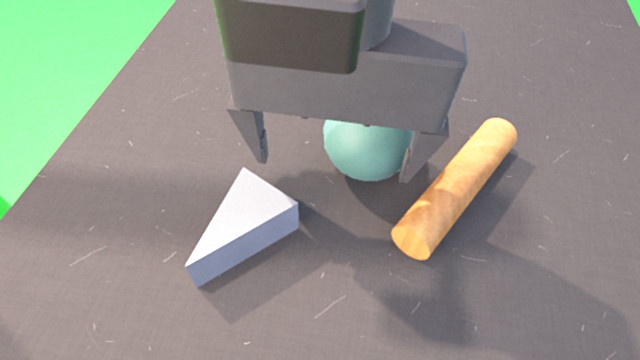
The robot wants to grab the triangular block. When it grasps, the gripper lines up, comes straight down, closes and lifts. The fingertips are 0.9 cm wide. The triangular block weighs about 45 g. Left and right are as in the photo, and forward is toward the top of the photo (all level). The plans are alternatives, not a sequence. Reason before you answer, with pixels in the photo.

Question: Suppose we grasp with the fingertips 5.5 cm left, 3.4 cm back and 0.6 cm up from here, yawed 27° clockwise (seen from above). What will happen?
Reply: Open fingertips: (191, 169) and (303, 243)
Their height above the table: 3.3 cm
Way in: clear.
Between the pads: nothing. They close 0.2 cm short of it.
Answer: The fingers miss it, and close on air.

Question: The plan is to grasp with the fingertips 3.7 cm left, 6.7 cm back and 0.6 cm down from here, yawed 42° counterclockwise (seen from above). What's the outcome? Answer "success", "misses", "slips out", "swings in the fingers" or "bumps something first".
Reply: Open fingertips: (199, 303) and (334, 227)
Their height above the table: 2.1 cm
Way in: clear.
Between the pads: nothing. They close 1.5 cm to the side of it.
Answer: misses

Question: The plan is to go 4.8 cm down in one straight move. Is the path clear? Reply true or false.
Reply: Path of the gripper's tip: (332, 168) to (329, 207)
Height above the table: 2.7 cm to -2.1 cm
After 2.5 cm, the body of the gripper hits the ball at (373, 129).
Answer: false

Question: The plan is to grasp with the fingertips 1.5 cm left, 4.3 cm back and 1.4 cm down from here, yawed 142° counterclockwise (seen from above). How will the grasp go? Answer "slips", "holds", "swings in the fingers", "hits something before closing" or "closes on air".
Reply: Open fingertips: (264, 191) and (360, 283)
Their height above the table: 1.4 cm
Way in: a finger hits the triangular block at (256, 178).
Answer: hits something before closing

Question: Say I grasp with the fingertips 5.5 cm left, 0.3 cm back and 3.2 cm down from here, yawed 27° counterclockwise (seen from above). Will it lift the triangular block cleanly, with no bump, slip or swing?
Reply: Open fingertips: (192, 214) and (313, 182)
Their height above the table: -0.5 cm
Way in: a finger hits the ball at (327, 129).
Answer: No.
